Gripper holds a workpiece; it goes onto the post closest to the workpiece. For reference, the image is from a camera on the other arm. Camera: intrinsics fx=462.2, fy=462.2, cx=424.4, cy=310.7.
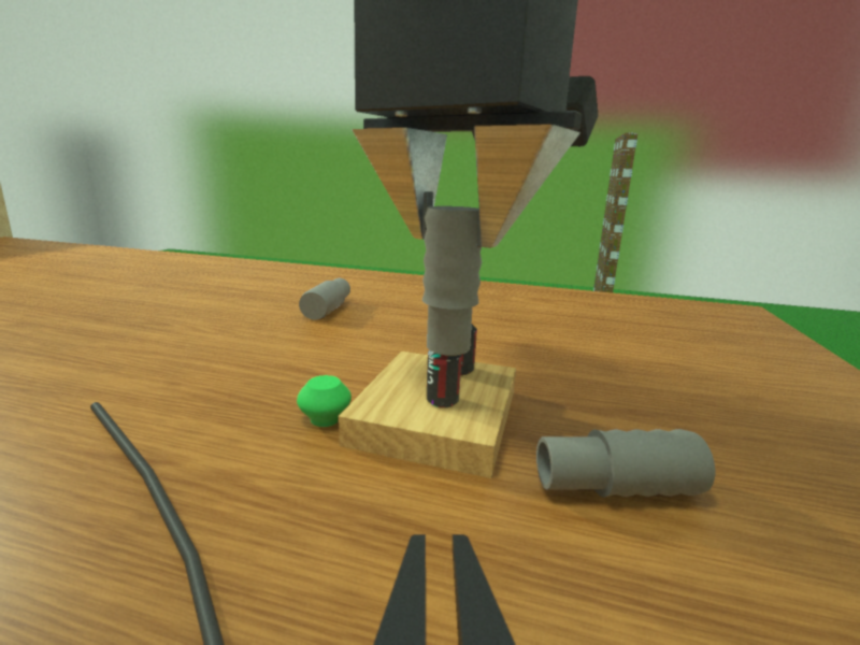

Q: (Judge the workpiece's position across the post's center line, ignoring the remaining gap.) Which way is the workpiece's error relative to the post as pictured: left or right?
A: Right
